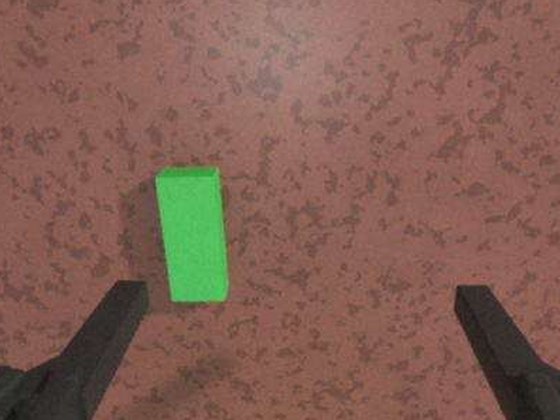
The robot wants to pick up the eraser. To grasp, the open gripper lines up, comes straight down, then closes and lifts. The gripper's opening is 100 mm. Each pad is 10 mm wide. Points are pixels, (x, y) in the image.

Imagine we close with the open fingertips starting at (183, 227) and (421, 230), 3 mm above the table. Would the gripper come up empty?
Yes.
